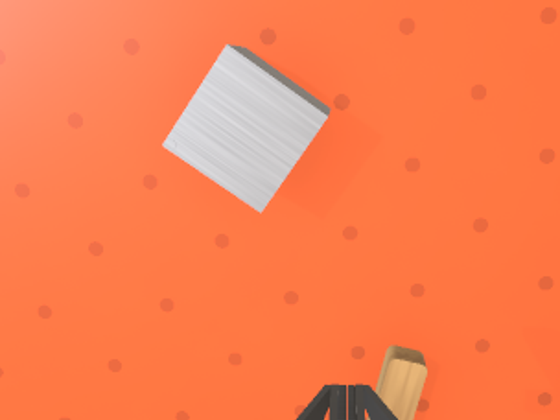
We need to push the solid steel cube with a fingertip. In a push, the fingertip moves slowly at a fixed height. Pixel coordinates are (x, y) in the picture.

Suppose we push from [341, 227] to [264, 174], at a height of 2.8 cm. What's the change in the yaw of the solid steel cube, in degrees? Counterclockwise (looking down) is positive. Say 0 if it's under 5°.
-22
